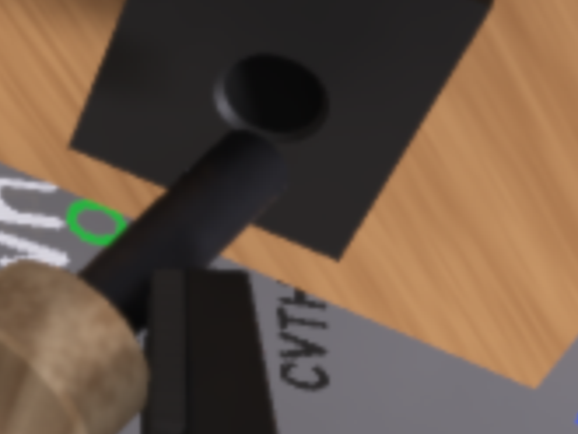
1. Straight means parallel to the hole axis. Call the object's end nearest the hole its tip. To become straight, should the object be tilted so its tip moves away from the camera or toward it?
It should be tilted so its tip moves away from the camera.

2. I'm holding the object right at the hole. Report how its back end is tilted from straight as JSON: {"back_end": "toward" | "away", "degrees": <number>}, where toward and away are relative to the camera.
{"back_end": "away", "degrees": 6}

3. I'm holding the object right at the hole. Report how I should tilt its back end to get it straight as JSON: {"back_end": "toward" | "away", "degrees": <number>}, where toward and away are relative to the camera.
{"back_end": "toward", "degrees": 6}

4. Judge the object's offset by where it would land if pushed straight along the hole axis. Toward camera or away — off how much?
0.6 mm away from the camera.

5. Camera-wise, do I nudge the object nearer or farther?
nearer

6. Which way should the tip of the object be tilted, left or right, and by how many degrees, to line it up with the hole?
Left, 21 degrees

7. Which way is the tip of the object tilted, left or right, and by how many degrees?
Right, 21 degrees
